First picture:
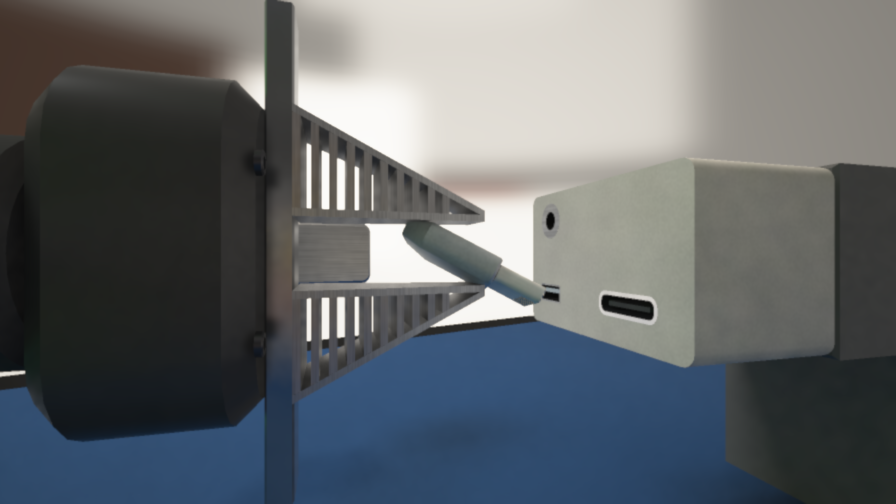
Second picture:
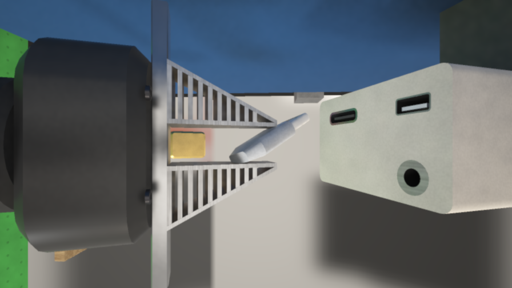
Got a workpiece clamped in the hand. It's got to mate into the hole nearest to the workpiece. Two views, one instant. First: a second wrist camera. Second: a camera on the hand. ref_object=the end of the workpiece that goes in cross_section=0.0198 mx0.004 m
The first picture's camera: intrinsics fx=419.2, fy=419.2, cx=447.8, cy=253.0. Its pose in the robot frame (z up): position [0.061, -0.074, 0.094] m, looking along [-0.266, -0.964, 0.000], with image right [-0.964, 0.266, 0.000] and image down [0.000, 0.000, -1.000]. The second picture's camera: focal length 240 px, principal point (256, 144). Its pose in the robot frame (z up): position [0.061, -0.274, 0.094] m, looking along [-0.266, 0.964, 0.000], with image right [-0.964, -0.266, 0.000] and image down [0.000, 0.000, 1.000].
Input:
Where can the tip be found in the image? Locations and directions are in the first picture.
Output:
(534, 298)

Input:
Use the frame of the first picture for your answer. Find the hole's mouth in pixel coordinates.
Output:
(625, 306)

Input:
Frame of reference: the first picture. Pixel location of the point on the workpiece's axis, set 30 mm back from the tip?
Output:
(428, 242)

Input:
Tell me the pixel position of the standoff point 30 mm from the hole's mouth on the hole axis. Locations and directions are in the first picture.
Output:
(521, 310)

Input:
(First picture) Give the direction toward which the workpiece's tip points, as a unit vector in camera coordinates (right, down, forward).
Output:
[0.88, 0.47, -0.08]

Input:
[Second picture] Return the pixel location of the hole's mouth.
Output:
(342, 117)

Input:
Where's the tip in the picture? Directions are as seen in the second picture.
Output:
(294, 121)

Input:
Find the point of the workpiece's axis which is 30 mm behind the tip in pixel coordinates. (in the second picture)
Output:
(248, 151)

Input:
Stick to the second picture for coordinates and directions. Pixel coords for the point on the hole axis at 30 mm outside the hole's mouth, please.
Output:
(287, 115)

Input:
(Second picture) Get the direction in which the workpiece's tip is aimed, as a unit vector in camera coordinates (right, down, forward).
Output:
[0.71, -0.47, 0.52]

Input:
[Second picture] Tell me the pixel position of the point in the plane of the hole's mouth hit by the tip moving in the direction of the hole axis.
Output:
(342, 122)

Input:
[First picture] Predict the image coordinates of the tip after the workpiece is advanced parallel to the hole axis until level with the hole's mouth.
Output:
(625, 295)

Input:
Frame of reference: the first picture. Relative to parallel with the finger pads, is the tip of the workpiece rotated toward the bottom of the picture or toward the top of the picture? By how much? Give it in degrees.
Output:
down, 27.7 degrees

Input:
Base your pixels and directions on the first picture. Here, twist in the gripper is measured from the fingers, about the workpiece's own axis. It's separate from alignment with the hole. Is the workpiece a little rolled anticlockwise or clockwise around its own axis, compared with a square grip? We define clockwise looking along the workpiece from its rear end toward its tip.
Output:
anticlockwise

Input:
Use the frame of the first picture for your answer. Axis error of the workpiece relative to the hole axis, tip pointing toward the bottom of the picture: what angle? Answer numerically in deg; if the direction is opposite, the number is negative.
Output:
+30.2

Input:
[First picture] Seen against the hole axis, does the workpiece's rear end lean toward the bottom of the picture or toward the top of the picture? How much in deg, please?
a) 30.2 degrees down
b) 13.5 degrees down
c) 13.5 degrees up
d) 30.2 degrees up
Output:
d

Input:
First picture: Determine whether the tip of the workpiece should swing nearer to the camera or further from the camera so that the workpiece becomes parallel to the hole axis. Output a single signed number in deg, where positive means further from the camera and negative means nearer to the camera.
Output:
+16.8

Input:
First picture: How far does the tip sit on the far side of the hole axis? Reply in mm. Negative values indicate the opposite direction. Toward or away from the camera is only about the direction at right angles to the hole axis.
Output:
0

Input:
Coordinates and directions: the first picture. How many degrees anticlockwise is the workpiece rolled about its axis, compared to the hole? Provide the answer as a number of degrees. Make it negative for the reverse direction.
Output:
+6.0
